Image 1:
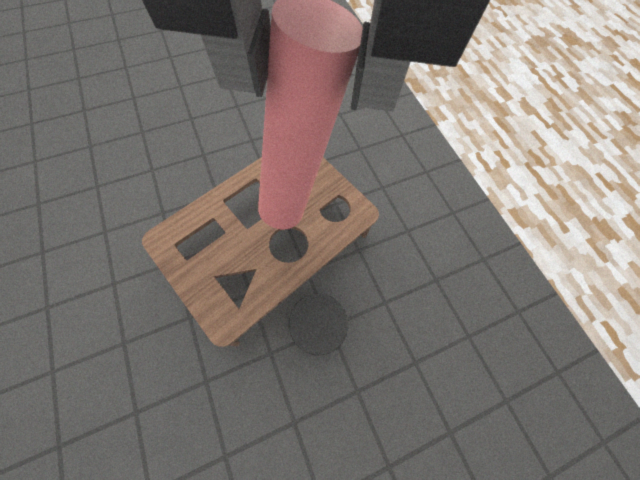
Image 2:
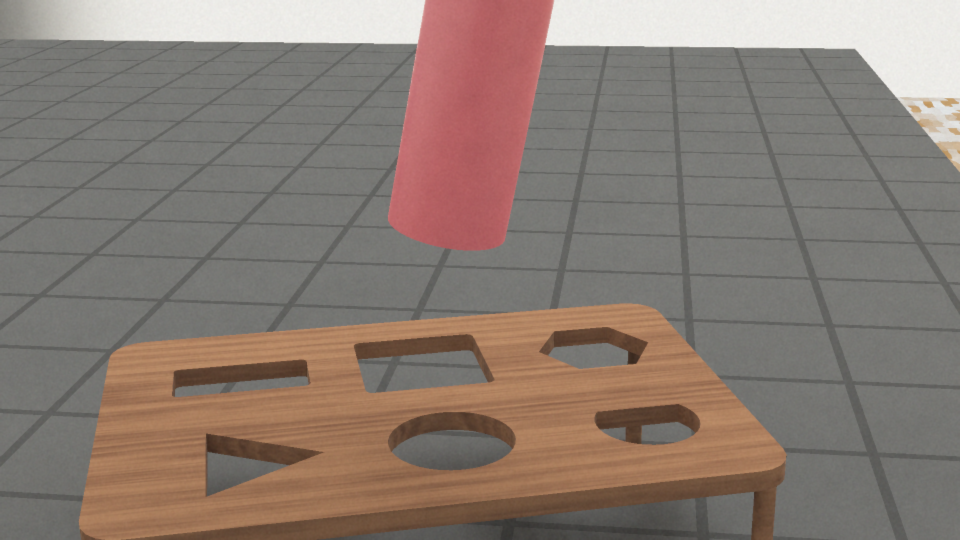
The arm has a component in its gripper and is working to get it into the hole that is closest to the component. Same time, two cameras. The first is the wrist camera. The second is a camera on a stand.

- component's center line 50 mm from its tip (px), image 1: (293, 151)
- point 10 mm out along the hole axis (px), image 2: (451, 401)
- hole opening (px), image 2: (451, 439)
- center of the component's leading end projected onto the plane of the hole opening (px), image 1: (286, 241)
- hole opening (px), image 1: (288, 243)
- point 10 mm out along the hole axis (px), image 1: (287, 238)
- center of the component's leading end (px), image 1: (281, 209)
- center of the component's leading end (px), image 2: (446, 227)
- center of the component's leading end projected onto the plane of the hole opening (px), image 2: (450, 435)
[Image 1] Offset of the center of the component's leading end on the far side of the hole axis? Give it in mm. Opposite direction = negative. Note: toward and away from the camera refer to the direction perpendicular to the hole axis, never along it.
2.0
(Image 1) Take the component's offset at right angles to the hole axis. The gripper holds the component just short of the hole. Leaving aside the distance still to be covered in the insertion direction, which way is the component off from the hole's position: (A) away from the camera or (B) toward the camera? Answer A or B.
A
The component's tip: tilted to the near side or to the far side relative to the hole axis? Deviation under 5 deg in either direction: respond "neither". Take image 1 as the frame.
neither
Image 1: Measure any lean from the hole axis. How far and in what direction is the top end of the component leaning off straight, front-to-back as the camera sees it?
2° away from the camera
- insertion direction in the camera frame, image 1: [-0.04, 0.37, 0.93]
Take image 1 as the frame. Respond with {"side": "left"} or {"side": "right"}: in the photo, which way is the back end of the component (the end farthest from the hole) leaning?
{"side": "right"}
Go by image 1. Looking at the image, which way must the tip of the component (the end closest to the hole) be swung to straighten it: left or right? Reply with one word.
right
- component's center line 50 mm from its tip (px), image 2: (488, 9)
